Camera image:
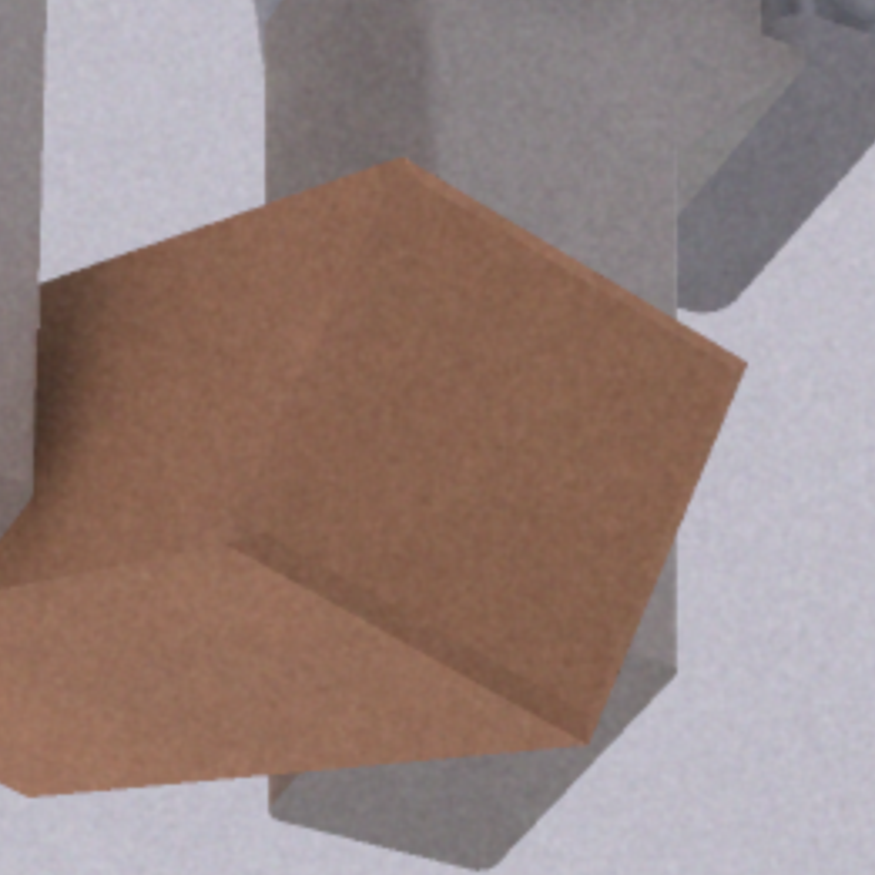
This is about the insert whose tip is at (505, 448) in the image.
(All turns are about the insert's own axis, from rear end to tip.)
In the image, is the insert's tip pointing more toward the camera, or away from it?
toward
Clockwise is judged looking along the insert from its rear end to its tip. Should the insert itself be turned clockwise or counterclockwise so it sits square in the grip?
clockwise
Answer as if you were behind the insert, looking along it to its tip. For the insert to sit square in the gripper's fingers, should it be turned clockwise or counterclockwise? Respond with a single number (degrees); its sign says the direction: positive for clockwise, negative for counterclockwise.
13
